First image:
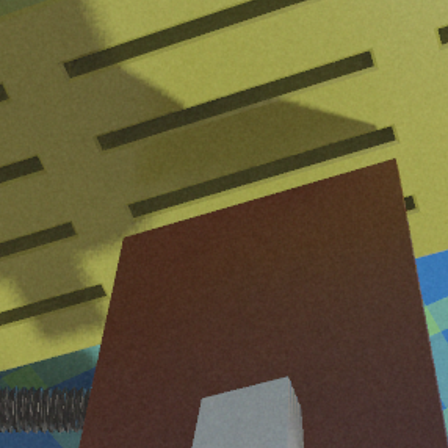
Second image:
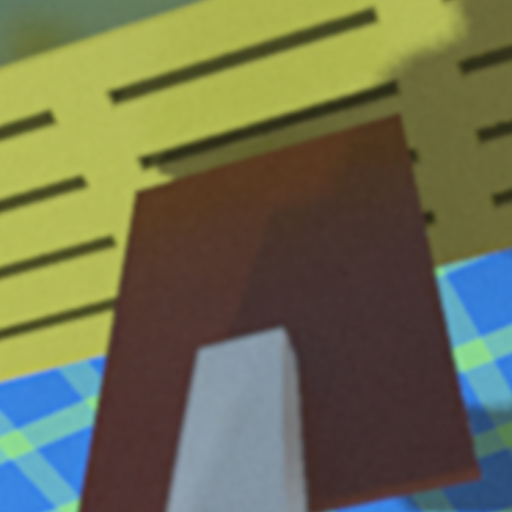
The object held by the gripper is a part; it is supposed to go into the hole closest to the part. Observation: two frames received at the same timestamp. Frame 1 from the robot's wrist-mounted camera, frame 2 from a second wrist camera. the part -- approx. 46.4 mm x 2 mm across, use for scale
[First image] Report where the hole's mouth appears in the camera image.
(258, 174)

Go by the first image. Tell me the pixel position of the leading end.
(257, 203)

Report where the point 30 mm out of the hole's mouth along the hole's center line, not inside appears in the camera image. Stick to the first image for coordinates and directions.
(256, 270)

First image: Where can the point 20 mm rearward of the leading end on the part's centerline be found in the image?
(255, 269)

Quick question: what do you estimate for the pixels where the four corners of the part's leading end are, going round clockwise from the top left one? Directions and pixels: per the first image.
(123, 236), (395, 157), (398, 168), (128, 246)

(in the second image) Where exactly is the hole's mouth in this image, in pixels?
(265, 128)

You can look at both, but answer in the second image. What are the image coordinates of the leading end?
(265, 157)

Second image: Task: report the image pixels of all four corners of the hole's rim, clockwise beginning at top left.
(137, 159), (395, 81), (399, 95), (143, 171)

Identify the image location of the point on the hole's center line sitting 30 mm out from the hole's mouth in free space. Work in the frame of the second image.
(265, 219)

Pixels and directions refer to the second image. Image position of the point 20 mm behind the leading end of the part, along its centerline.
(266, 220)

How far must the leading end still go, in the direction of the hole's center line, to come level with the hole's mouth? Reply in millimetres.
10.1 mm

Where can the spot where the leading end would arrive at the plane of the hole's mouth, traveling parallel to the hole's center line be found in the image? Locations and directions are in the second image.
(265, 128)

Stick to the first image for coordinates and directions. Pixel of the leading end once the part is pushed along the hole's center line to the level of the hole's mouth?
(258, 174)

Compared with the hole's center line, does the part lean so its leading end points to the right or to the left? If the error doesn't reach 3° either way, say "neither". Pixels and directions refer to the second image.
neither

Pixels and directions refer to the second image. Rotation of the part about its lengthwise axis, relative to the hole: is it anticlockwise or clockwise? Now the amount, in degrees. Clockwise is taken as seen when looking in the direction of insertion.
0°

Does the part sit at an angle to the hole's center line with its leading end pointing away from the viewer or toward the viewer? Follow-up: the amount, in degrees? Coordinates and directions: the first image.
0°
